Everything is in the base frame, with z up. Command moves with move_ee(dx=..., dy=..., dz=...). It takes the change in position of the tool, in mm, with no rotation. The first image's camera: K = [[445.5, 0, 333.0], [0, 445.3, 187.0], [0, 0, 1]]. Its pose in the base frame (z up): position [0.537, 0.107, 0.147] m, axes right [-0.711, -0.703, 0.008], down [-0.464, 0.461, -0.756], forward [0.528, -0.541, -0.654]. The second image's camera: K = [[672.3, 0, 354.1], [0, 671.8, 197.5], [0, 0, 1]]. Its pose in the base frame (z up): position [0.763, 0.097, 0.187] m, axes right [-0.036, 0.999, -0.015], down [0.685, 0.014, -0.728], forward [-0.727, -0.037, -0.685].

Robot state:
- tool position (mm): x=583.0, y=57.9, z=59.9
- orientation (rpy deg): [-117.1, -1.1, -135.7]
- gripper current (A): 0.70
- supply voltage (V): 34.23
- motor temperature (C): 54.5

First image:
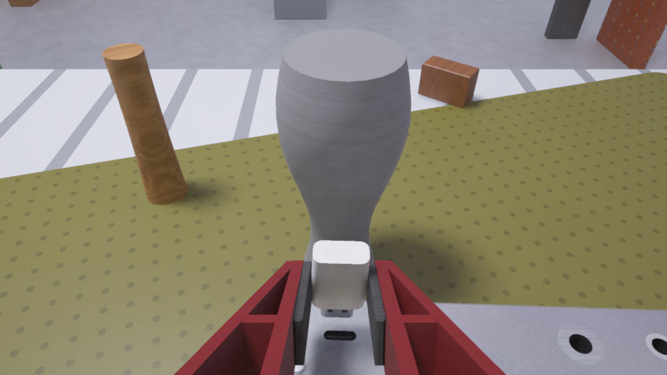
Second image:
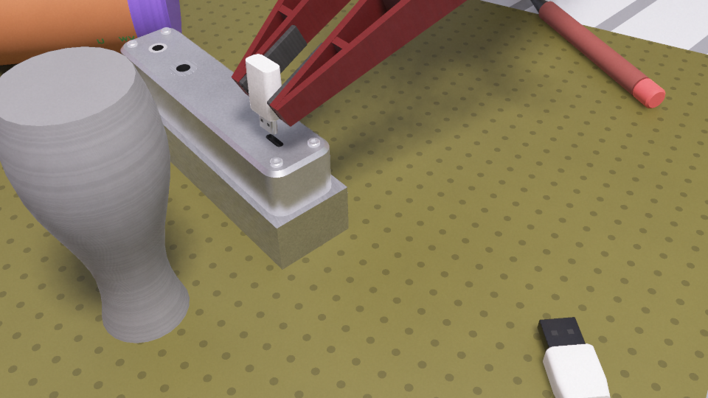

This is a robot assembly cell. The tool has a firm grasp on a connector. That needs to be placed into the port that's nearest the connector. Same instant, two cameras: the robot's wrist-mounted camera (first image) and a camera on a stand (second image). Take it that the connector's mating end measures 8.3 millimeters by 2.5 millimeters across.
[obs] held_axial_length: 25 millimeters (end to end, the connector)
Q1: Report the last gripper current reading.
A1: 0.70 A
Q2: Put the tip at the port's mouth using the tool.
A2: move_ee(dx=-2.2, dy=1.0, dz=-6.6)
